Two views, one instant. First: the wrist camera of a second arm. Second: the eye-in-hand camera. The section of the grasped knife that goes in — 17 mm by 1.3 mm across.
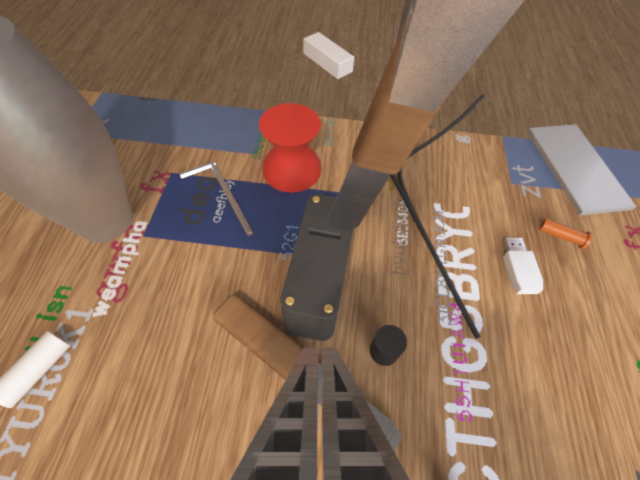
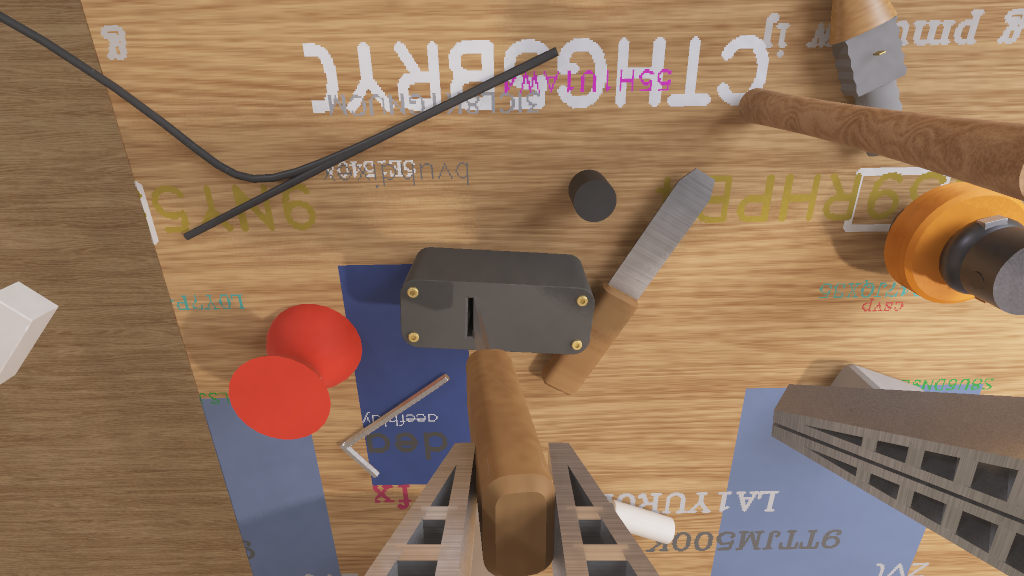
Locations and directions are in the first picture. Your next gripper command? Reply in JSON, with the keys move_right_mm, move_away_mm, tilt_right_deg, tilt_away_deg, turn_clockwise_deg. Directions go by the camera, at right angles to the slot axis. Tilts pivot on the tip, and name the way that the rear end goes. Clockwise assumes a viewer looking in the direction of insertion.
{"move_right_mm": -8.7, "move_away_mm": 3.0, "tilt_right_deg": -9, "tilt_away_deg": 7, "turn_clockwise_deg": 3}
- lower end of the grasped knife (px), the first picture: (340, 228)
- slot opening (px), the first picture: (324, 233)
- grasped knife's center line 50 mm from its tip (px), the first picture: (365, 180)
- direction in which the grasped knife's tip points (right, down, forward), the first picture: [-0.17, 0.39, 0.90]
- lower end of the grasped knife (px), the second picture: (474, 312)
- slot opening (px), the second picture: (470, 318)
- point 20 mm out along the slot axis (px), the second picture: (466, 342)
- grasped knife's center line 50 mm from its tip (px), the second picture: (484, 361)
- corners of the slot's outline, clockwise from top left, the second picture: (467, 298), (473, 299), (472, 337), (466, 337)
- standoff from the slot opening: 1.20 cm
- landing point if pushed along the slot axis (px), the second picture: (476, 299)
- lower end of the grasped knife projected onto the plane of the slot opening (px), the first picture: (338, 239)
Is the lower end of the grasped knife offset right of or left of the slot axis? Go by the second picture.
right
